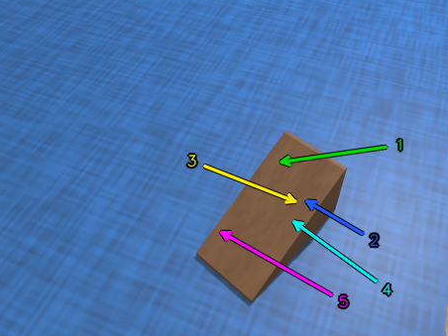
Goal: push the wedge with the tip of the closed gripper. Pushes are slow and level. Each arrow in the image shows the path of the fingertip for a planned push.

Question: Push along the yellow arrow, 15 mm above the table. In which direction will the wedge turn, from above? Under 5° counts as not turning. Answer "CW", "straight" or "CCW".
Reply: CW
